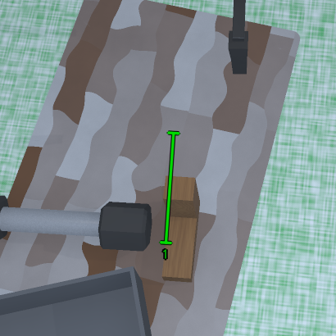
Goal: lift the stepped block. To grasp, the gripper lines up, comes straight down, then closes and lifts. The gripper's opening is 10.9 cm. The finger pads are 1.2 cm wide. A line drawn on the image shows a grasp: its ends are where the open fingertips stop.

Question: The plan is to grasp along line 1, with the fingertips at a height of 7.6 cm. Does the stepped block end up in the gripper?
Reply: No.
